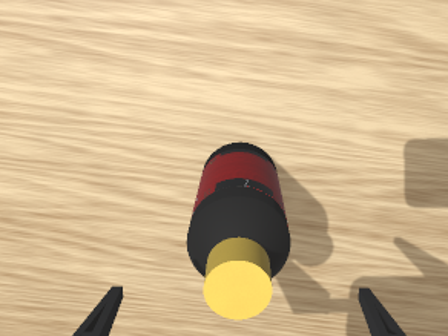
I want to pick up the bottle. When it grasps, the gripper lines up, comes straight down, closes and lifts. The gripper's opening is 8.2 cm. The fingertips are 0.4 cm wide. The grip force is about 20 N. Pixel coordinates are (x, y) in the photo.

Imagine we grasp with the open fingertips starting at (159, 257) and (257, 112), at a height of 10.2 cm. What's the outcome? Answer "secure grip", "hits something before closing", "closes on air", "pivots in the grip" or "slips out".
closes on air
